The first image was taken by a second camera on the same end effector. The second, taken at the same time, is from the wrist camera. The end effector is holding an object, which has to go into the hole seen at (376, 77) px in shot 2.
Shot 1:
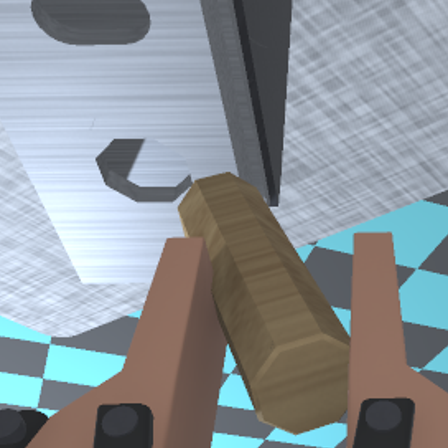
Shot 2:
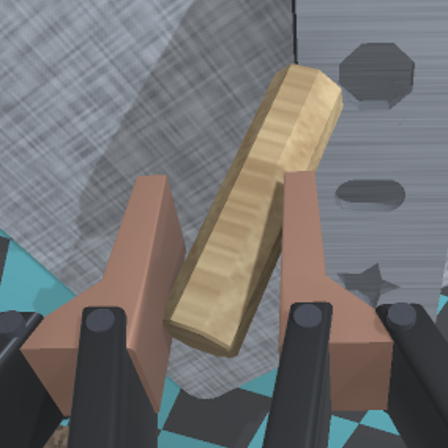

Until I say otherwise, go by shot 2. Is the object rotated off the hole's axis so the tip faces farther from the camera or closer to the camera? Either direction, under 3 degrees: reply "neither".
closer
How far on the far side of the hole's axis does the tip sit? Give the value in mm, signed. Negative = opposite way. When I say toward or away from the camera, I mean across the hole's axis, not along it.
-3.6
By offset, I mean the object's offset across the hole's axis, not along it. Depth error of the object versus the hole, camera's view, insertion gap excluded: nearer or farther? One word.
nearer
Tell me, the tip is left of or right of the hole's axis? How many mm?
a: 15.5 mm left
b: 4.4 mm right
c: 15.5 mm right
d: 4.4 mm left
a
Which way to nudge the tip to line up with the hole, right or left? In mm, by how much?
15.5 mm right
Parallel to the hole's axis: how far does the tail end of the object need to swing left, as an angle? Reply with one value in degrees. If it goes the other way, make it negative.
-22
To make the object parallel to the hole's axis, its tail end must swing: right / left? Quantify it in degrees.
22 degrees right
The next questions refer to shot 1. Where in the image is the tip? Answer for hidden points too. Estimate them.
[220, 211]
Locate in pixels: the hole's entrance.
[144, 171]
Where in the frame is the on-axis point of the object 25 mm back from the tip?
[248, 267]
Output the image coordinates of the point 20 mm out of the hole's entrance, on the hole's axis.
[128, 249]
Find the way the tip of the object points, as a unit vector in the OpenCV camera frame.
[-0.35, -0.50, 0.79]
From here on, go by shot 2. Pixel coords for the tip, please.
[310, 87]
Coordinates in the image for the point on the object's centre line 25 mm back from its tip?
[269, 178]
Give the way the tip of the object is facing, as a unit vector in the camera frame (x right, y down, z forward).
[0.35, -0.86, 0.36]
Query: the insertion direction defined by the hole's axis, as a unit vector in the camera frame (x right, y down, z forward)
[0.00, -0.69, 0.72]
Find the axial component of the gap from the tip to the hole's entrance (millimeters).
8.6
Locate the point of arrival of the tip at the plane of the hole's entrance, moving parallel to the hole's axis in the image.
[310, 69]
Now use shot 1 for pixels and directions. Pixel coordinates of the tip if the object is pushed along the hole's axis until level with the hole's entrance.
[224, 179]
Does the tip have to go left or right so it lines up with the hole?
left
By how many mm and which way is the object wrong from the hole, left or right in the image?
15.7 mm right
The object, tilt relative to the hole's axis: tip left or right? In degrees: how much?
13 degrees left
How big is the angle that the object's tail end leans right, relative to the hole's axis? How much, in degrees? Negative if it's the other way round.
13
